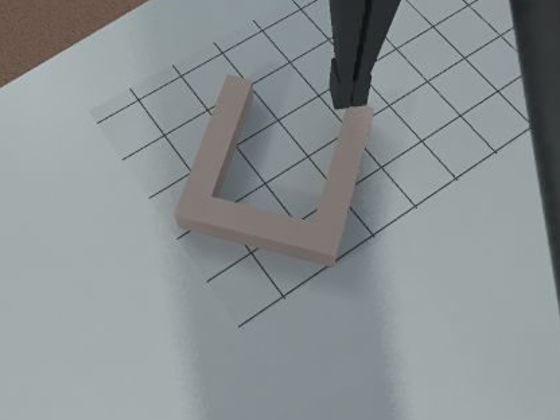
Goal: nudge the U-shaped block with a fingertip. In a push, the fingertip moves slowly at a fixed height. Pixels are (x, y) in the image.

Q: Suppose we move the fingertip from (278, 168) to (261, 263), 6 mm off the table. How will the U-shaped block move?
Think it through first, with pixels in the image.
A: In the image, it goes mostly down.
The center of mass is at (273, 180).
The push's line passes through the center of mass.
Pushing down, through the center of mass, slides it with almost no turn.
Answer: It slides along with almost no turn.
